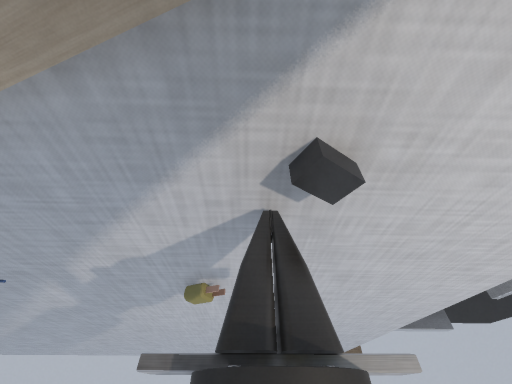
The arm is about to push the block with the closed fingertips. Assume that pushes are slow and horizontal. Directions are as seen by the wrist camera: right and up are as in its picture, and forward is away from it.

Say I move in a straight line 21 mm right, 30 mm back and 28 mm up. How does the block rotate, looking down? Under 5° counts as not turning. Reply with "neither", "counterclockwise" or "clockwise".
clockwise
